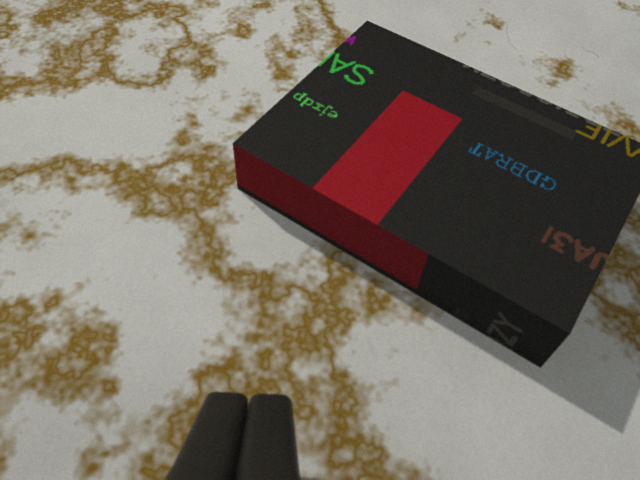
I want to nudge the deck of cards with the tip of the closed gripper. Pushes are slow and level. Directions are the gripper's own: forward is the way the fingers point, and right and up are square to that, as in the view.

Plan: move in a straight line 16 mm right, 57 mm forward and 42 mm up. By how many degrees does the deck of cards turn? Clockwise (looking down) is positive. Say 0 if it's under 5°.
25
